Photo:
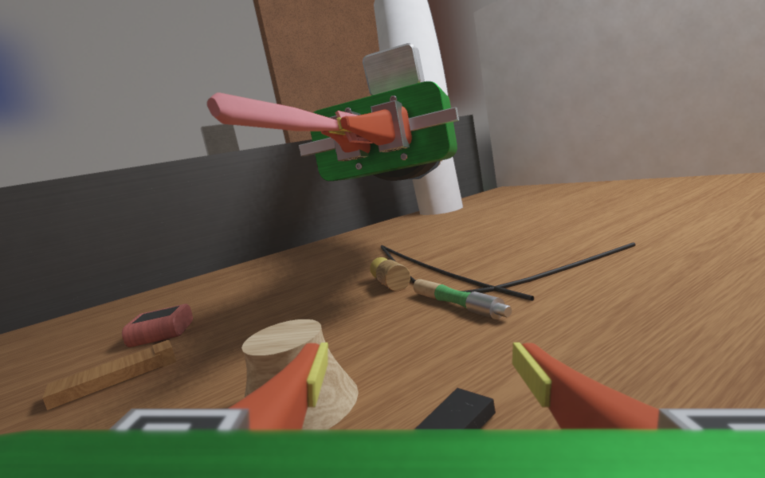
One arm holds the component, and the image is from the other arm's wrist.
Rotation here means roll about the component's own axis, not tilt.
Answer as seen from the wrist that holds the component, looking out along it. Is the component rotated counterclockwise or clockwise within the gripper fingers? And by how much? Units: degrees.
16° clockwise
